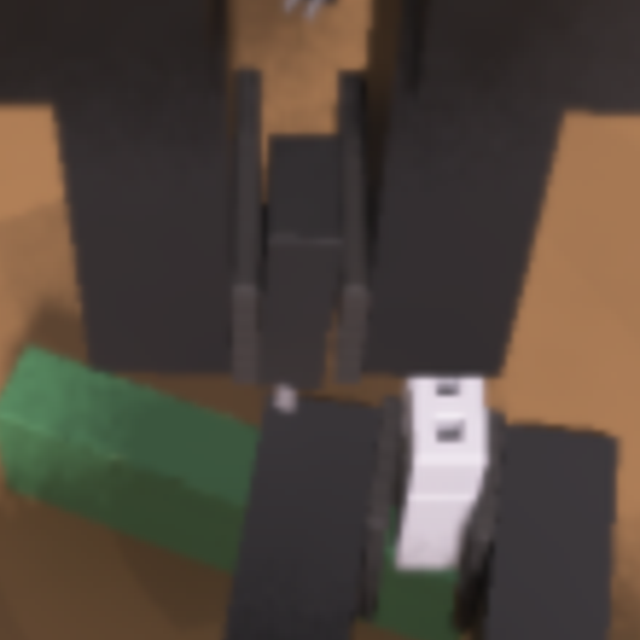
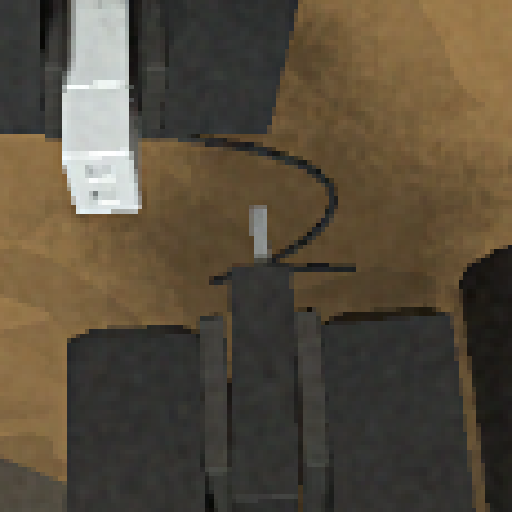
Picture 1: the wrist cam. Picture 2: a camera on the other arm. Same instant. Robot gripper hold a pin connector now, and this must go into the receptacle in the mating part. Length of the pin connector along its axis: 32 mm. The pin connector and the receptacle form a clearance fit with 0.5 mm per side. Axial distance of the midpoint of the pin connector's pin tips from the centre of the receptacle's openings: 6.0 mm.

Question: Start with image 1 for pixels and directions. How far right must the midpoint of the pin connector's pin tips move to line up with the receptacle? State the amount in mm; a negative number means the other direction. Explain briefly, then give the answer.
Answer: Tip at [284, 379], receptacle at [448, 405]
Gap along the axis ≈ 6.0 mm
Pushed straight in, it lands at [283, 408]
Its miss has a component of 163.7 px left
Scale that way ≈ 10.0 px/mm
Offset = 163.7 / 10.0 = 16.4 mm
Answer: +16.4
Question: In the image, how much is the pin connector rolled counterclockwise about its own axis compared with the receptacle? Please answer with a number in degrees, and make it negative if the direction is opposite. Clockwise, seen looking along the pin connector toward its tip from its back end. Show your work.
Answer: Across its tip, its midline runs from [276, 378] to [292, 379]
Matched to the receptacle, that would run from [276, 378] to [292, 379]
So it's rolled about 0°
Answer: 0
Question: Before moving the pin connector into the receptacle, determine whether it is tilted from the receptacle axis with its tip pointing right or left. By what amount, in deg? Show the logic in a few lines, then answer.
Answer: Tip at [284, 379]
30 mm back along its center line: [303, 196]
If it were straight, that would be at [291, 203]
The difference has a component of 11.6 px right
At about 12.02 px/mm, that's 11.6 / 12.02 = 1.0 mm
Its back end leans asin(1.0 / 30) = 2° that way, so its tip points left
Answer: left, 2 deg
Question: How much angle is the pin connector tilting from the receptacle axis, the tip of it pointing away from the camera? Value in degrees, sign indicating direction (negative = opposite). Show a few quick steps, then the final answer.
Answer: If it were straight, the pin connector would be seen about 29° from end-on
It's seen about 30° from end-on
Its back end leans 30 - 29 = 1° away from the camera, so its tip points towards the camera
Answer: -1
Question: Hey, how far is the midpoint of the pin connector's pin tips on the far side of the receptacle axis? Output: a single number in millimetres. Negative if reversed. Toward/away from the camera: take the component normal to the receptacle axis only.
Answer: -2.5
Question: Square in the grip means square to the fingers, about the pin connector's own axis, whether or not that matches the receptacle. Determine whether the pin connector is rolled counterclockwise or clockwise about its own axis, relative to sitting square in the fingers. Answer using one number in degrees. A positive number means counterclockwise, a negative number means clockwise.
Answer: 0
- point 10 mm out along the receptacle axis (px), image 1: [458, 355]
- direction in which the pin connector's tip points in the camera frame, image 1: [-0.04, 0.56, 0.83]
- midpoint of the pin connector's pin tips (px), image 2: [260, 221]
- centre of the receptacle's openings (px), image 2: [102, 185]
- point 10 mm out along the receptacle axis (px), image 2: [102, 268]
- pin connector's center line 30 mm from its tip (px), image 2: [266, 498]
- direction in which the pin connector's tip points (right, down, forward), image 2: [0.04, -0.80, 0.59]
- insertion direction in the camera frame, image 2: [0.01, -0.79, 0.61]
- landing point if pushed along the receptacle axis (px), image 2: [256, 172]
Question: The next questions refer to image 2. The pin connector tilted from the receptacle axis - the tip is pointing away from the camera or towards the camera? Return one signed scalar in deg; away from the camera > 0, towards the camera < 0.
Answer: -1
